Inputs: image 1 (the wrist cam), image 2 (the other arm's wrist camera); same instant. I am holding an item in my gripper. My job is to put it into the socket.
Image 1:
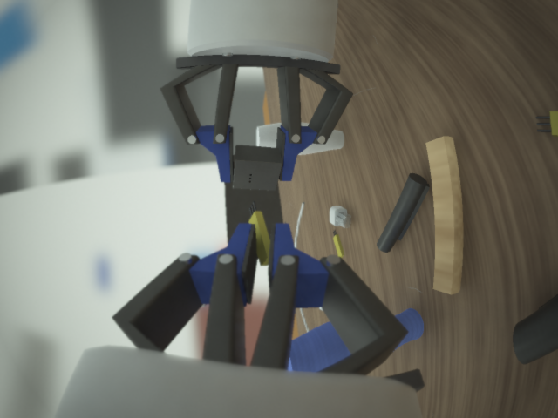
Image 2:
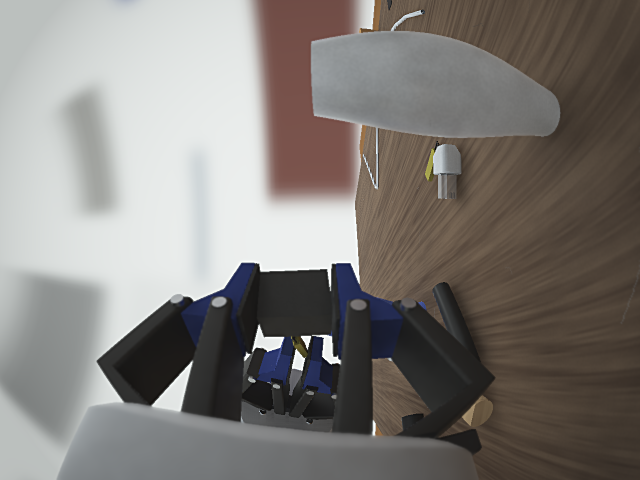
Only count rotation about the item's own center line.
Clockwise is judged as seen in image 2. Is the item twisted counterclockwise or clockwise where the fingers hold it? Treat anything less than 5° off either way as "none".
counterclockwise
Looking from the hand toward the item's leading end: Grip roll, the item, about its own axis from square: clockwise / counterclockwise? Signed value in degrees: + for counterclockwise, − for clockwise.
-28
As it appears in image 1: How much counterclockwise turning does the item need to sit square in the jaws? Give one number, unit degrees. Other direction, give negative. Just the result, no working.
+28
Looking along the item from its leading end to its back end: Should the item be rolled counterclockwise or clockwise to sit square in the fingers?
clockwise
